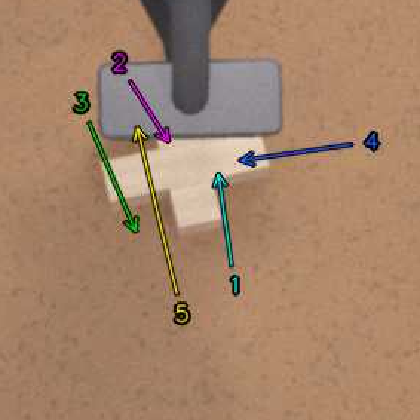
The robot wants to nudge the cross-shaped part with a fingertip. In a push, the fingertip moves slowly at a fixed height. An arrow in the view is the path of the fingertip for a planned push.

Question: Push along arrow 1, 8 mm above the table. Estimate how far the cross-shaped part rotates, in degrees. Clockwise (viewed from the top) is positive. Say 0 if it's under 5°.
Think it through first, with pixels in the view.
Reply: The push goes from (231, 265) to (218, 174).
In the view, it goes mostly up.
The center of mass is at (185, 169).
The push's line passes right of the center of mass.
Pushing up, right of the center of mass, turns it counterclockwise.
Answer: -20
